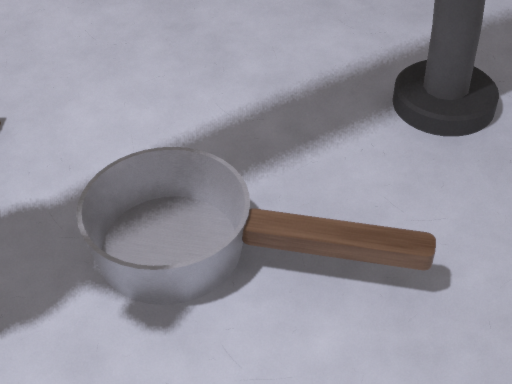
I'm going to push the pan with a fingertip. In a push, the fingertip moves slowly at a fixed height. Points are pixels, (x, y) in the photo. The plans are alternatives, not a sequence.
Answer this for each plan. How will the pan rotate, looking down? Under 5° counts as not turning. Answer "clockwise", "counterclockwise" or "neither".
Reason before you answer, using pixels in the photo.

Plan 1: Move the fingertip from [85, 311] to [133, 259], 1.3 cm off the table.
Center of mass: [182, 233]
Looking along the push, its line passes 1.7 cm left of the center of mass.
Pushing on the left turns it clockwise.
Answer: clockwise

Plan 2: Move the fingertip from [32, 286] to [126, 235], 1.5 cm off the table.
Center of mass: [182, 233]
Looking along the push, its line passes 2.6 cm left of the center of mass.
Pushing on the left turns it clockwise.
Answer: clockwise

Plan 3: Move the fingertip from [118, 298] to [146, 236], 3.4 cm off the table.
Center of mass: [182, 233]
Looking along the push, its line passes 1.8 cm left of the center of mass.
Pushing on the left turns it clockwise.
Answer: clockwise
